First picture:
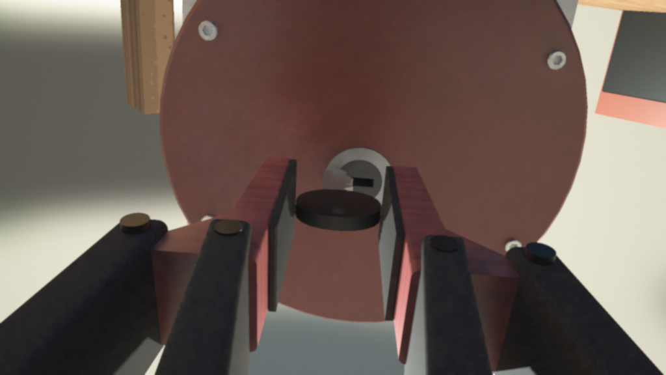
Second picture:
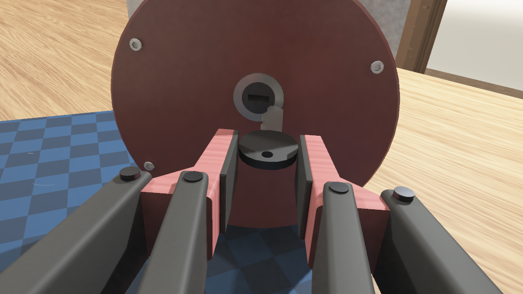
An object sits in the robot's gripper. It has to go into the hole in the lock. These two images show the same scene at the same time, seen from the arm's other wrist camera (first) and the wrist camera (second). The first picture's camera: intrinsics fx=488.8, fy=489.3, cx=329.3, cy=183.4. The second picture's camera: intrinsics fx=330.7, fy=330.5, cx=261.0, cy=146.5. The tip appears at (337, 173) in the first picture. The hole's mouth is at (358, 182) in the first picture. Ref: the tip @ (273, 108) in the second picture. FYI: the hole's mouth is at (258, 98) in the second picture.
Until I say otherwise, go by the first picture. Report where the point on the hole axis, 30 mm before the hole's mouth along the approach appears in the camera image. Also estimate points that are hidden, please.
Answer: (363, 221)

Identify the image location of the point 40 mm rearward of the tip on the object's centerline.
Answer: (338, 218)

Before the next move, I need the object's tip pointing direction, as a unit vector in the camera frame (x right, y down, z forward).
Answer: [0.01, -0.28, 0.96]

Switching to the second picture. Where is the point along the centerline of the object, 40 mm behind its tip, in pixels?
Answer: (266, 159)

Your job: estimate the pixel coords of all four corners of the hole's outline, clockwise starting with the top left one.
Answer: (247, 94), (269, 96), (268, 102), (247, 100)

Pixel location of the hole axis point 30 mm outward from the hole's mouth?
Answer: (250, 127)

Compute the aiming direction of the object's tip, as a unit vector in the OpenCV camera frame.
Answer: [0.08, -0.53, 0.84]

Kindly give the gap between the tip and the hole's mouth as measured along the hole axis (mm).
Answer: 2.1 mm

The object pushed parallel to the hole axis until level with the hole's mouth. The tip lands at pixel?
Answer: (273, 106)

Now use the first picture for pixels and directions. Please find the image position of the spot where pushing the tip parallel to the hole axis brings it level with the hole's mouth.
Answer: (337, 170)

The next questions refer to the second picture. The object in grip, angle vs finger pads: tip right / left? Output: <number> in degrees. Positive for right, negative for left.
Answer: +2

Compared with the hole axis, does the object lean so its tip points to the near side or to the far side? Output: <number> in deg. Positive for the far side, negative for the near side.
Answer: -4

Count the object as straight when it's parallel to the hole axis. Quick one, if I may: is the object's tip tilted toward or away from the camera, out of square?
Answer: Toward

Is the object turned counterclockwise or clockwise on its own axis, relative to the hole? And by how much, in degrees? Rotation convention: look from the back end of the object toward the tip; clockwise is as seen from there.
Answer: Counterclockwise, 1°

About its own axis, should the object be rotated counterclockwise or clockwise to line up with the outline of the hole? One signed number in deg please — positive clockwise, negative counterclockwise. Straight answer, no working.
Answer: +1

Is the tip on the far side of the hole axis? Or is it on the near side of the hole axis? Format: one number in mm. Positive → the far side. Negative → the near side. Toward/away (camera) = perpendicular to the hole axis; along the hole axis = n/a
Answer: +2.4

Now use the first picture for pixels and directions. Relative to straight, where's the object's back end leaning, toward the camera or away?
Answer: It's leaning toward the camera.

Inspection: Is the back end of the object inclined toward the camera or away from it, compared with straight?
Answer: The back end is inclined 4° toward the camera.

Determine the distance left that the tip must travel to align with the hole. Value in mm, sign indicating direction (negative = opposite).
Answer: -6.4

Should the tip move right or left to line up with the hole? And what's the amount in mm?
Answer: Right, 6.4 mm
